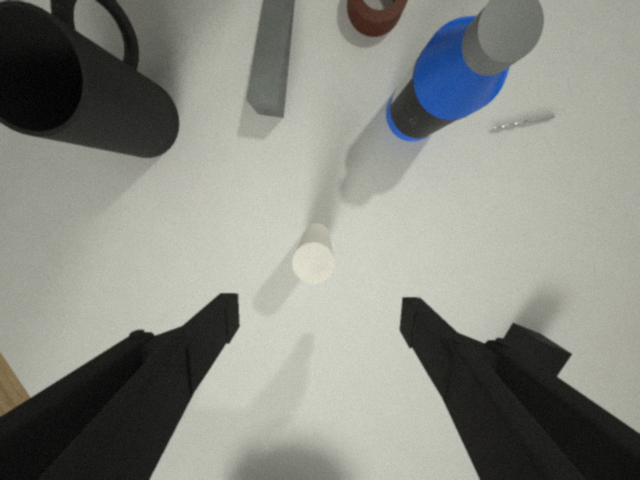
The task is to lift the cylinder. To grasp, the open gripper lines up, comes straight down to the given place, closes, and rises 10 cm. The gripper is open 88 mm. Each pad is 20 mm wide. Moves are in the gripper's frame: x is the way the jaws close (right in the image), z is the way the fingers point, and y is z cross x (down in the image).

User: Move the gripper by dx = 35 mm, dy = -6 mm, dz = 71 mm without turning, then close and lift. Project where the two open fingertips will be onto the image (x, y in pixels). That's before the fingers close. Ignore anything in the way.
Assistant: (310, 263) and (416, 265)

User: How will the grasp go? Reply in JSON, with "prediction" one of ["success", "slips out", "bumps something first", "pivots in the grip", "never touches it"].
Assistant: {"prediction": "bumps something first"}

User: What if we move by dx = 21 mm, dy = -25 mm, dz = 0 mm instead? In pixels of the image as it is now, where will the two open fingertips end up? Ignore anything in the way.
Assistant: (276, 267) and (443, 271)

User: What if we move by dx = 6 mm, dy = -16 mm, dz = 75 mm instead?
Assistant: (276, 249) and (380, 252)

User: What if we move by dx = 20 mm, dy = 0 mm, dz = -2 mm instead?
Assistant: (275, 313) and (440, 316)

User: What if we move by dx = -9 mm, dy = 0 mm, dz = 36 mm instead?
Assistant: (243, 285) and (370, 288)

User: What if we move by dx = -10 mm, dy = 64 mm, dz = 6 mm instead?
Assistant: (230, 400) and (372, 404)

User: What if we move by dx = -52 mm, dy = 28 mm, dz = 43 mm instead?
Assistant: (190, 315) and (308, 317)

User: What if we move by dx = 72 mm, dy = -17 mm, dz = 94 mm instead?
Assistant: (351, 245) and (448, 247)

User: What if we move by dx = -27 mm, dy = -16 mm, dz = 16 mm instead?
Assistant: (202, 271) and (348, 274)
